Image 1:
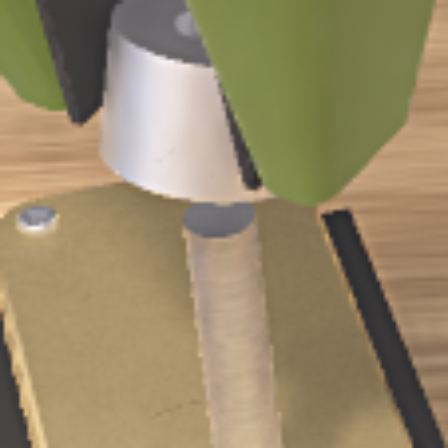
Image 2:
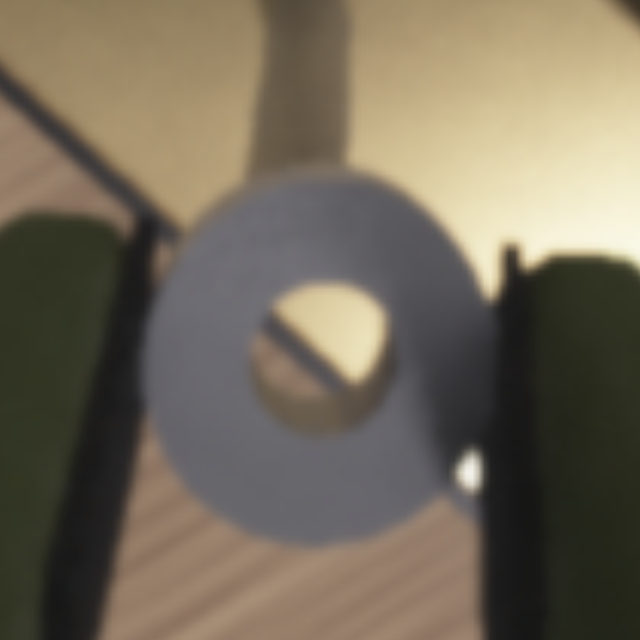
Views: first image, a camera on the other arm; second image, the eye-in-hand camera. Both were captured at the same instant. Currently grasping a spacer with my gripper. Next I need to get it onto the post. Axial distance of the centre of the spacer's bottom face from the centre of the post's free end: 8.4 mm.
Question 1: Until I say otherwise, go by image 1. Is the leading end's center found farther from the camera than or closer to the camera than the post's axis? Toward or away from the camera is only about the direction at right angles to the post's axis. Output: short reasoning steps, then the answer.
Image 1: leading end at [202, 159], post at [218, 216]
Image 2: leading end at [314, 327], post at [292, 216]
Let g be the gap along the axis, d the offset away from image 1's camera, and s the offset to the right in image 1
s ≈ -0.8 mm
In image 1 it looks 4.9 mm out along the axis: 0.81 g + 0.58 d = 4.9
In image 2 it looks 5.7 mm out along the axis: 0.36 g - 0.68 d - 0.64 s = 5.7
Solving: g = 8.3 mm, d = -3.2 mm
Answer: closer
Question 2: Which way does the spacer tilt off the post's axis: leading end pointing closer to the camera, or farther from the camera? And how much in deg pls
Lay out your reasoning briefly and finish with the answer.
If it were straight, the spacer would be seen about 55° from end-on
It's seen about 66° from end-on
Its back end leans 66 - 55 = 11° farther from the camera, so its leading end points closer to the camera
Answer: 11 degrees closer
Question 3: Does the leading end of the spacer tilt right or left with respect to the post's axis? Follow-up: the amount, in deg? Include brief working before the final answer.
Leading end at [202, 159]
10 mm back along its center line: [214, 49]
If it were straight, that would be at [189, 60]
The difference has a component of 26.4 px right
At about 12.18 px/mm, that's 26.4 / 12.18 = 2.2 mm
Its back end leans asin(2.2 / 10) = 13° that way, so its leading end points left
Answer: 13 degrees left
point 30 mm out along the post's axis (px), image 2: [270, 462]
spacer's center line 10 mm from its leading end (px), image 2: [322, 355]
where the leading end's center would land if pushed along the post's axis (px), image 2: [317, 267]
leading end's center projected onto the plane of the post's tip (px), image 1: [212, 240]
